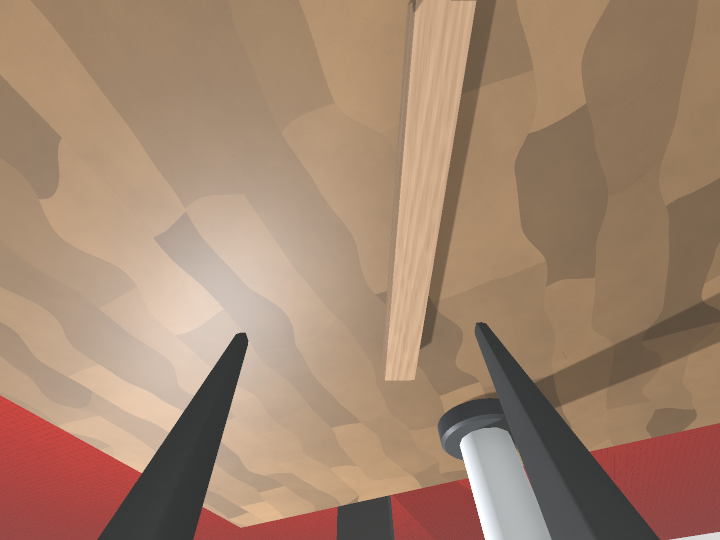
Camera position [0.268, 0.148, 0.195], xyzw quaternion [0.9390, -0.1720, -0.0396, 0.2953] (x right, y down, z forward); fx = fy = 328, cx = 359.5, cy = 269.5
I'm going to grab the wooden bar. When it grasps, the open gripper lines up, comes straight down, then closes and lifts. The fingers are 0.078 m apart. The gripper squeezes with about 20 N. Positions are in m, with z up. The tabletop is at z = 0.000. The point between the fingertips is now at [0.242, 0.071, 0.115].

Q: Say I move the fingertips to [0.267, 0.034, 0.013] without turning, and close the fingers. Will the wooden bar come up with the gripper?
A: Yes.

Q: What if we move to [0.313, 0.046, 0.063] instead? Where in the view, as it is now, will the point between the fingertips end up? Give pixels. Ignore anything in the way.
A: [516, 248]

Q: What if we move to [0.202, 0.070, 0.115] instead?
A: [261, 363]

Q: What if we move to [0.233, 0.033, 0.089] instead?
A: [369, 352]

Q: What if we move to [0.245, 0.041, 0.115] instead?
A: [394, 381]

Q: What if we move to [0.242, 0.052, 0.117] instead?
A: [379, 371]

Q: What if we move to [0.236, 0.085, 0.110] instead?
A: [331, 298]

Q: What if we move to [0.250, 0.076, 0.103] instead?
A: [376, 292]

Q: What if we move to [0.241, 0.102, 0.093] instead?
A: [326, 228]
